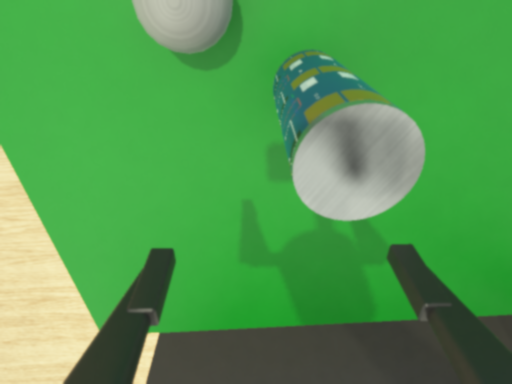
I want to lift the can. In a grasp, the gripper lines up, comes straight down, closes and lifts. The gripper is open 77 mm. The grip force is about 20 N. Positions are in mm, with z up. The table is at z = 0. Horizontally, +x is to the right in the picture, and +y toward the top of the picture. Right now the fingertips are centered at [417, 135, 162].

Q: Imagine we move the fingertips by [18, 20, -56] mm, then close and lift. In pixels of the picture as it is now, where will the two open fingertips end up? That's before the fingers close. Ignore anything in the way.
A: [230, 142] and [389, 140]

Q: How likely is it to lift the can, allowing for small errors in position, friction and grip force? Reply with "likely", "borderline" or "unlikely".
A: unlikely
